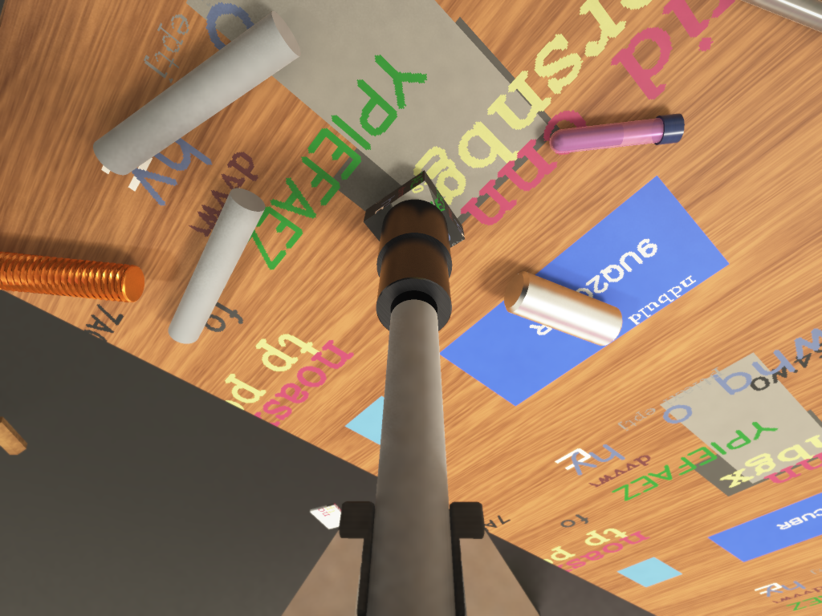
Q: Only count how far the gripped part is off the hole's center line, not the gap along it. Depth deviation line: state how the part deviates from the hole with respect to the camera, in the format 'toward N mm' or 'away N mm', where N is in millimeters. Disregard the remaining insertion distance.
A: away 0.8 mm
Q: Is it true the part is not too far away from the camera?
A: No
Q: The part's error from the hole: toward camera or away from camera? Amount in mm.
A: Away from camera, 0.8 mm.
